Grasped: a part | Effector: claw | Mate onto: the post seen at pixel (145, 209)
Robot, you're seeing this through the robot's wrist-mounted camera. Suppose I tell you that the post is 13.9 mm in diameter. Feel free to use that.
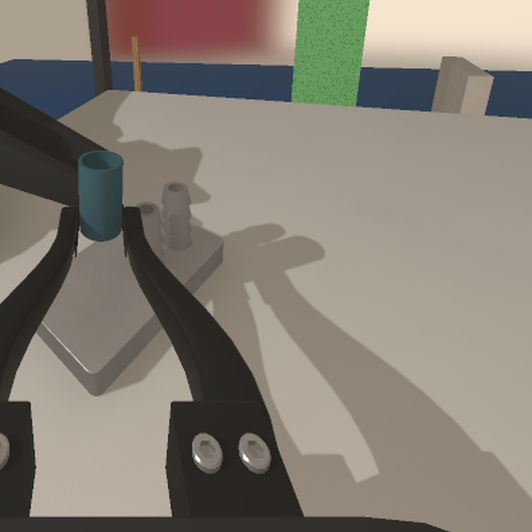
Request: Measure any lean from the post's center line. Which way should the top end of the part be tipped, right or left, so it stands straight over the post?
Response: It should be tipped left.
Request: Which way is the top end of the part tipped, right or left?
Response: It's tipped right.
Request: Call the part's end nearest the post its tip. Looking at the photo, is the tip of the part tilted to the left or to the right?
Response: To the left.
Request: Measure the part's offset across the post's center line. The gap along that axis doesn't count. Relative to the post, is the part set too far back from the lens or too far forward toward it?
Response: Too far forward toward the lens, 11.3 mm.
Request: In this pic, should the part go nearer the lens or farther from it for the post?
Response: Farther
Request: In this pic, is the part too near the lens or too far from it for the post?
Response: Too near
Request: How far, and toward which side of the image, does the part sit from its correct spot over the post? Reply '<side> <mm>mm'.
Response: left 19.0mm
